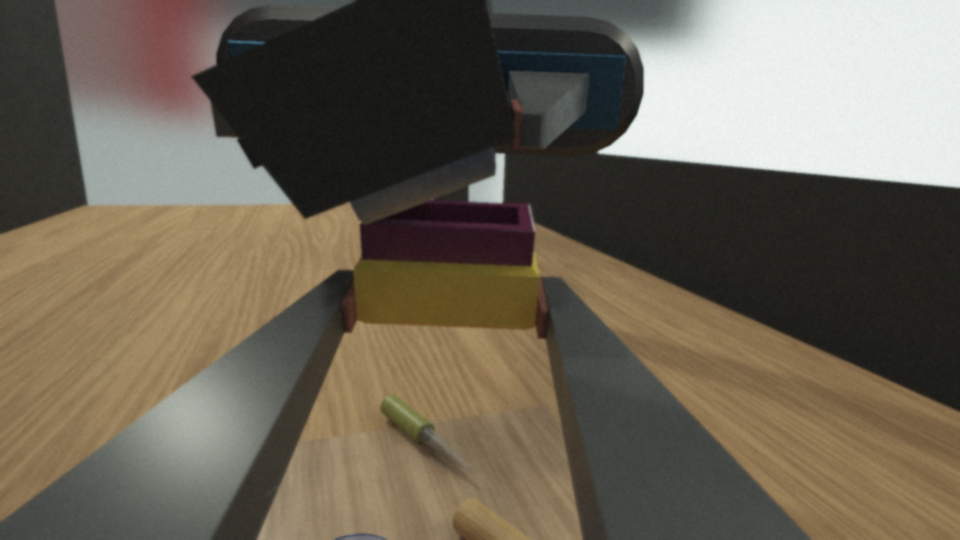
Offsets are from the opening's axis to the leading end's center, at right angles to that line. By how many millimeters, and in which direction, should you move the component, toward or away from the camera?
6.5 mm away from the camera

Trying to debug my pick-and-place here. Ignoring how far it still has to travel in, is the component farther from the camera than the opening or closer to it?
Closer

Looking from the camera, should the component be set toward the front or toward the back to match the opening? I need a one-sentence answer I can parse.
It should be set toward the back.

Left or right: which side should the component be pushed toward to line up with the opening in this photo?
right

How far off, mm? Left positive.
4.0 mm

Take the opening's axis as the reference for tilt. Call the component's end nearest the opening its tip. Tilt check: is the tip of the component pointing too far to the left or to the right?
right

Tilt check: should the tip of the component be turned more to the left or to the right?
left

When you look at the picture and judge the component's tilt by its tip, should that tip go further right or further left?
The tip should go further left.
